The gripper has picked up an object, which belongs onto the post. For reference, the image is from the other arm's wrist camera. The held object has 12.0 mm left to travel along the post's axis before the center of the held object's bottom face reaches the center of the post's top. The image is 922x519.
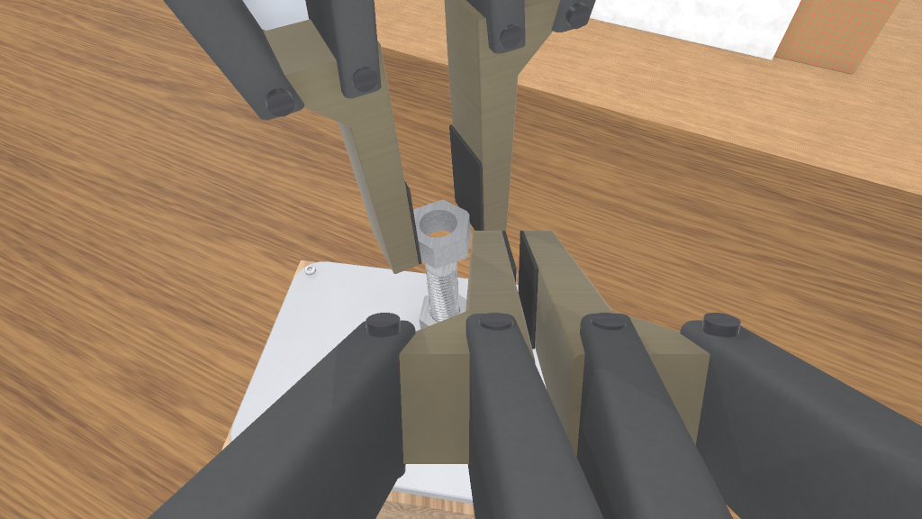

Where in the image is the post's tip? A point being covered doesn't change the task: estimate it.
(441, 263)
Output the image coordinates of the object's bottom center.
(440, 244)
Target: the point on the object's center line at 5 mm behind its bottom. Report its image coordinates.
(439, 232)
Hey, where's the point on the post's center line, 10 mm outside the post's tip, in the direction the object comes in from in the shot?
(439, 242)
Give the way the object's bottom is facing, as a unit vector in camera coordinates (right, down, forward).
[0.05, 0.64, 0.76]
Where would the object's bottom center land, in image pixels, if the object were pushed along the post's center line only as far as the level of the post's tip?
(442, 269)
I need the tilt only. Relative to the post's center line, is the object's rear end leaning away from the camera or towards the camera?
away
